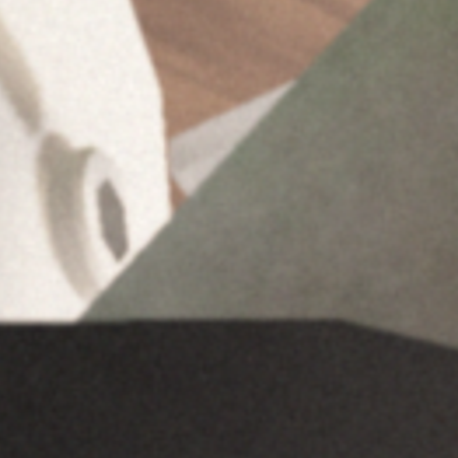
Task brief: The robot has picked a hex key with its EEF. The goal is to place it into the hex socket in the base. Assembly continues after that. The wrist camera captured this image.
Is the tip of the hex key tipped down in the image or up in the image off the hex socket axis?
Down

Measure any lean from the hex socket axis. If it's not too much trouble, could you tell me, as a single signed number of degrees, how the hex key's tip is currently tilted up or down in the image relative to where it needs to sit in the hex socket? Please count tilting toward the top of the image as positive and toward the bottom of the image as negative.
-11°

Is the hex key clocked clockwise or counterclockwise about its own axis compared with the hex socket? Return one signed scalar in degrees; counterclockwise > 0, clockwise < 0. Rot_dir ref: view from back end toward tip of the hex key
-15

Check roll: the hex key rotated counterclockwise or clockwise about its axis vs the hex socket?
Clockwise

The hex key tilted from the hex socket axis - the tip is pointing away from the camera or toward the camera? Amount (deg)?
11 degrees away

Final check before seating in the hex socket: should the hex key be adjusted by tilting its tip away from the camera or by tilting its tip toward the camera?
It should be adjusted by tilting its tip 11° toward the camera.

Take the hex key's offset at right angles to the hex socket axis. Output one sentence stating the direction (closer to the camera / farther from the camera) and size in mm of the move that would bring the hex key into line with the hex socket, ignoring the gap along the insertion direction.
Move it 2 mm closer to the camera.

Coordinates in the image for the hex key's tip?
(187, 170)

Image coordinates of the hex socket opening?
(112, 220)

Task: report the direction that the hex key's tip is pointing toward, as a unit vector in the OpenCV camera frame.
[-0.89, 0.41, 0.22]

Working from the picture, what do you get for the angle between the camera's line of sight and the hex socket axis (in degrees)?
71

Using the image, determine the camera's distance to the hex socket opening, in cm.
10.7 cm

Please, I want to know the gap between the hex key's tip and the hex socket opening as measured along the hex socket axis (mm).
4

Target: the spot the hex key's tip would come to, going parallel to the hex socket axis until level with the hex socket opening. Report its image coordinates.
(116, 186)
